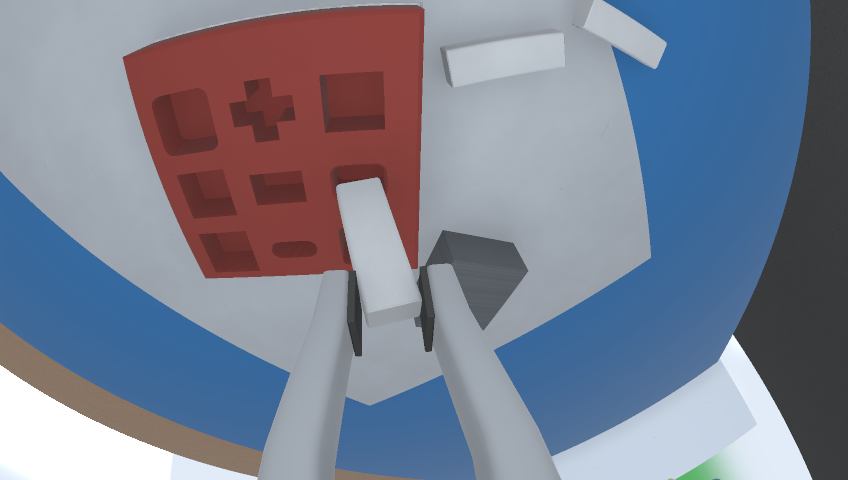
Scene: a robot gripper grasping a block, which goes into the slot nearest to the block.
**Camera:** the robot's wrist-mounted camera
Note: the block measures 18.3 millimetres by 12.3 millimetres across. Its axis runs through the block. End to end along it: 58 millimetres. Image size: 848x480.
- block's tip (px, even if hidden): (358, 190)
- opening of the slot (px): (359, 182)
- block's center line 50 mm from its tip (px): (388, 294)
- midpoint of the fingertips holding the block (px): (388, 288)
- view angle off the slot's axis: 32°
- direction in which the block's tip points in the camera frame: [-0.30, -0.76, 0.58]
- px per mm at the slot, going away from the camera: 2.0
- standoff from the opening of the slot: 3.6 mm
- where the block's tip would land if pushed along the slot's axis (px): (358, 186)

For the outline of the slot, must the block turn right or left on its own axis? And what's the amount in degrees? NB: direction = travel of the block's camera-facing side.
0°

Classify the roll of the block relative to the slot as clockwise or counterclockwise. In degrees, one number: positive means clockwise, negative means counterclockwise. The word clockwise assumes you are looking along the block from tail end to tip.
0

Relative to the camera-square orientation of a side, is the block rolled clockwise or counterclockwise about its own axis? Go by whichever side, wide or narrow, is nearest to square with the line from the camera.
clockwise

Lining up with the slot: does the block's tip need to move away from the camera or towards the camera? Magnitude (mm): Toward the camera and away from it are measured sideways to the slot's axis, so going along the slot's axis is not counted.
towards, 1.7 mm

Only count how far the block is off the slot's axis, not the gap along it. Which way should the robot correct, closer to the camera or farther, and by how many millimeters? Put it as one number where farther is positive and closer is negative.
-1.7 mm

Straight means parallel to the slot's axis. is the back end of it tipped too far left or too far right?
right

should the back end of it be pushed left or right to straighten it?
left

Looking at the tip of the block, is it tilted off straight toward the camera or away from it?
Toward

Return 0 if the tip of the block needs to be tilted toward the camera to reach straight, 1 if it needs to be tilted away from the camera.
1
